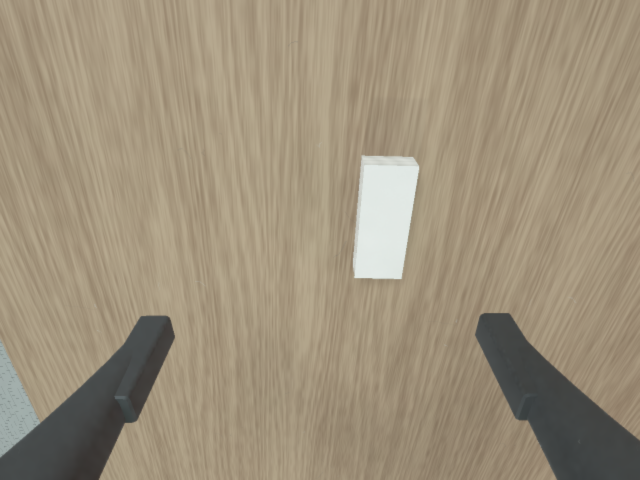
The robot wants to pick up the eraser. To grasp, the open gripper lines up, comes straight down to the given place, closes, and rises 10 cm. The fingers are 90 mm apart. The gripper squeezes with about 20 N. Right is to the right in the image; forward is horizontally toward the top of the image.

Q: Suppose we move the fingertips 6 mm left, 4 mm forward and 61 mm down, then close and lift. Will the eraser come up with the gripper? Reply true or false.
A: true

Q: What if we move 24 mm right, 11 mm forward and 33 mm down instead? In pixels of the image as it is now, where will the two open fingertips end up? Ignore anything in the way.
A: [264, 240] and [517, 238]

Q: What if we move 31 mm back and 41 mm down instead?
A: [218, 314] and [428, 313]

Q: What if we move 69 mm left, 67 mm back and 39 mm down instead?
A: [81, 376] and [271, 375]

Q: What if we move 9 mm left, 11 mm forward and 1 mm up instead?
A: [133, 299] and [455, 296]
